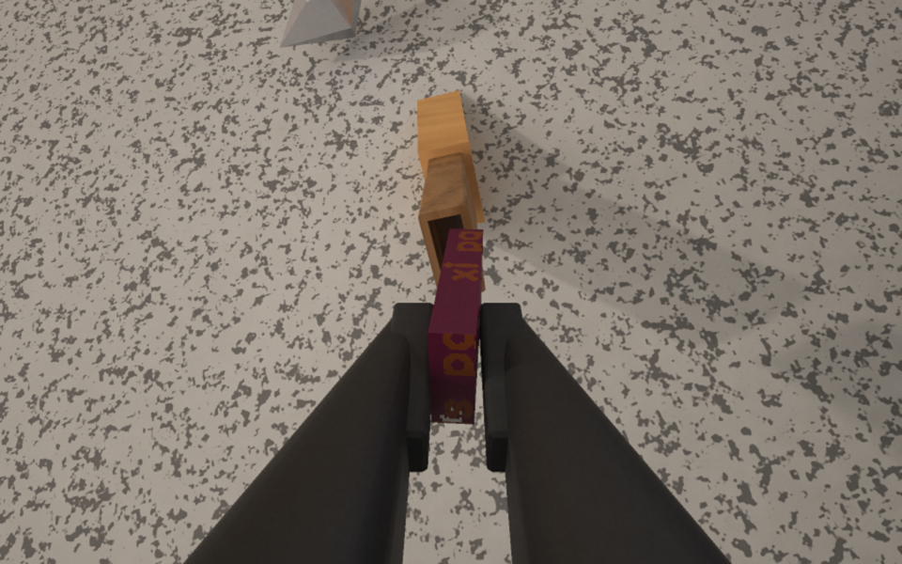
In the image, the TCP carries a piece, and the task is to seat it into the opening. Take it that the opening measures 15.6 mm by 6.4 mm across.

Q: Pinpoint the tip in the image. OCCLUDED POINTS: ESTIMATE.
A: (466, 267)

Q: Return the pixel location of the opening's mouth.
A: (452, 254)

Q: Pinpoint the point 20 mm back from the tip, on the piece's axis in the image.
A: (458, 330)

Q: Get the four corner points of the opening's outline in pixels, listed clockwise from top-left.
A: (427, 221), (460, 213), (476, 286), (445, 292)

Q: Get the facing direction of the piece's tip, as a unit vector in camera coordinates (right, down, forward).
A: [0.07, -0.51, 0.86]

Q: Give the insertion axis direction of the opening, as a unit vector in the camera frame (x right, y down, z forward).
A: [-0.01, -0.45, 0.89]

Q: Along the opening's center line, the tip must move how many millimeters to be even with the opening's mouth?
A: 7.3 mm

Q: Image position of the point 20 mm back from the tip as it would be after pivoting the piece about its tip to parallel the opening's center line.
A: (469, 323)

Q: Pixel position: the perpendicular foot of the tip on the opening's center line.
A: (453, 270)

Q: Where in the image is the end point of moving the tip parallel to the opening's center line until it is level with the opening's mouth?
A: (465, 251)

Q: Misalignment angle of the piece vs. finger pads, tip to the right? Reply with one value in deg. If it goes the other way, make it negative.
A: +4

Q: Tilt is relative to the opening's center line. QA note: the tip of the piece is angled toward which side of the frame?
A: Right

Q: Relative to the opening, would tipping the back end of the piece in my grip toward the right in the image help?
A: Yes

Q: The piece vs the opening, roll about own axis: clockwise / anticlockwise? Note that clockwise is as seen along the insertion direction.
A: Clockwise

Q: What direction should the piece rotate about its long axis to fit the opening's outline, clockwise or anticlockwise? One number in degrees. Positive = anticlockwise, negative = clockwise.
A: +12

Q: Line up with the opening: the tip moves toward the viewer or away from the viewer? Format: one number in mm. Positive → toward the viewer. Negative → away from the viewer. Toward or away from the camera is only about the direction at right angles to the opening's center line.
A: -0.5

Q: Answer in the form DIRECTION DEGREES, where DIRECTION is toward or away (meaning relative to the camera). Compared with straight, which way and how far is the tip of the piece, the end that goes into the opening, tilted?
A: toward 3

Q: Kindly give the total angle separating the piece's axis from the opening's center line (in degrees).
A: 6
